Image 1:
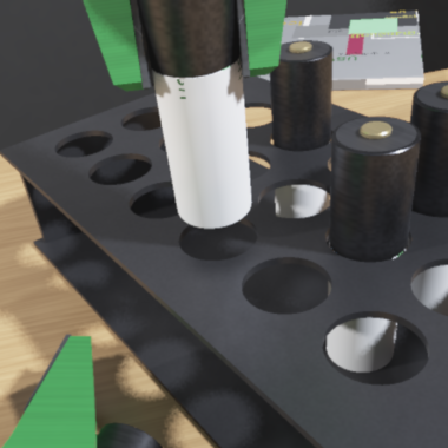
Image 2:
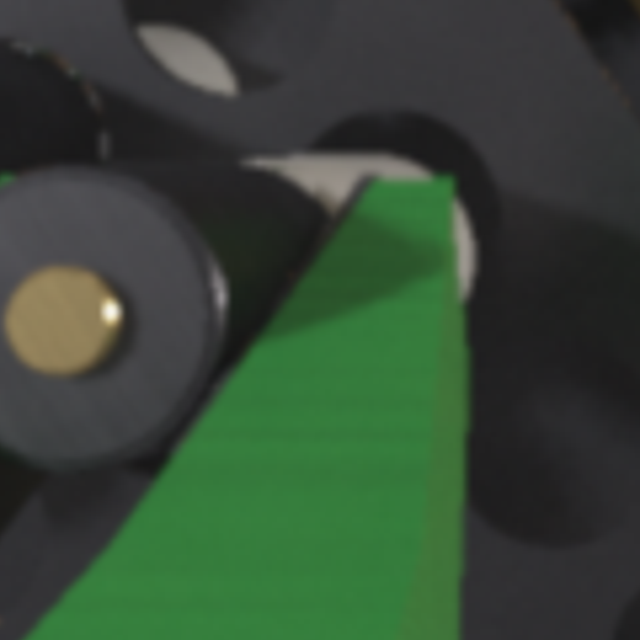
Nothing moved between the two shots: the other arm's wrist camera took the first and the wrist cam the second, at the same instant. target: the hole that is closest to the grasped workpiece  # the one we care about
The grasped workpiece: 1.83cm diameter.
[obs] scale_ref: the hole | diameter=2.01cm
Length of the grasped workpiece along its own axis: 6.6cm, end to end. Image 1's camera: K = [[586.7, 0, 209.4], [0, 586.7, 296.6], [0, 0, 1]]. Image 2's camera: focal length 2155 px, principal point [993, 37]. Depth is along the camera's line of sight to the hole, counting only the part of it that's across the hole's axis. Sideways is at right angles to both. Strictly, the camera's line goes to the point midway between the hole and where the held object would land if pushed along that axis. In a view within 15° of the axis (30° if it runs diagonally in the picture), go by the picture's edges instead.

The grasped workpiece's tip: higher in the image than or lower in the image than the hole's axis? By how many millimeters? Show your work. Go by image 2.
Tip at [370, 258], hole at [392, 215]
Gap along the axis ≈ 7.4 mm
Pushed straight in, it lands at [393, 246]
Its miss has a component of 27.0 px down in the image
Scale that way ≈ 10.8 px/mm
Offset = 27.0 / 10.8 = 2.5 mm
Final answer: Lower, 2.5 mm
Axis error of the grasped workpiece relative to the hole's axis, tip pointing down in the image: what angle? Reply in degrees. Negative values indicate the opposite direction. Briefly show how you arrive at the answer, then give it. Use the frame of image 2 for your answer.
Tip at [370, 258]
50 mm back along its center line: [162, 300]
If it were straight, that would be at [162, 377]
The difference has a component of 67.3 px up in the image
At about 15.15 px/mm, that's 67.3 / 15.15 = 4.4 mm
Its tail end leans asin(4.4 / 50) = 5° that way, so its tip points down in the image
Final answer: 5
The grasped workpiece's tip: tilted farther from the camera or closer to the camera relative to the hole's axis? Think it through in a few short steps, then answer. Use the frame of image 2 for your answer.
Tip at [370, 258]
50 mm back along its center line: [162, 300]
If it were straight, that would be at [162, 377]
The difference has a component of 36.2 px closer to the camera
At about 15.02 px/mm, that's 36.2 / 15.02 = 2.4 mm
Its tail end leans asin(2.4 / 50) = 3° that way, so its tip points farther from the camera
Final answer: Farther
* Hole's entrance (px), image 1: [218, 236]
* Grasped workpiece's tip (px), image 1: [214, 205]
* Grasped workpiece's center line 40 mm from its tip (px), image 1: [193, 44]
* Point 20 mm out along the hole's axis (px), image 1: [209, 165]
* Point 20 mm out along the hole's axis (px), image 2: [328, 248]
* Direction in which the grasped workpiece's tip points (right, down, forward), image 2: [-0.01, 0.05, 1.00]
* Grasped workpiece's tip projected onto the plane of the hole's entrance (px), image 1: [217, 230]
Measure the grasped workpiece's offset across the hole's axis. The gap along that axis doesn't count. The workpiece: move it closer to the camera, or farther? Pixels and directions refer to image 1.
Closer
